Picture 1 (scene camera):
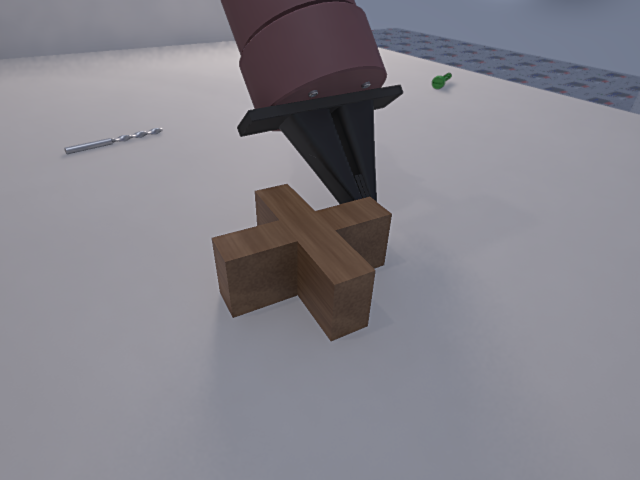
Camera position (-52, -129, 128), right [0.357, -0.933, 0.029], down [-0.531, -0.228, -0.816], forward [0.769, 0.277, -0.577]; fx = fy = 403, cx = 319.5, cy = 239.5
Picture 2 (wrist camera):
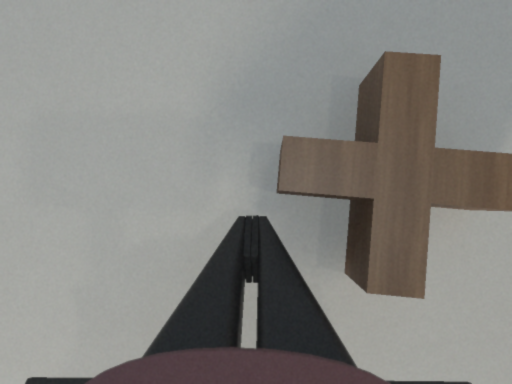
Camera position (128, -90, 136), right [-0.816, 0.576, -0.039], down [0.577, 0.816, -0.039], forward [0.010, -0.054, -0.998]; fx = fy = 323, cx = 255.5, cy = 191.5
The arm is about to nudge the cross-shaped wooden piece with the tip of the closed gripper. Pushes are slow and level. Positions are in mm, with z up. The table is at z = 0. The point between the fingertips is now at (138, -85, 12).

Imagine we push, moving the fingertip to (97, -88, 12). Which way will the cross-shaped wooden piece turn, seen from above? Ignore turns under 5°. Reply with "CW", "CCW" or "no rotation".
CW
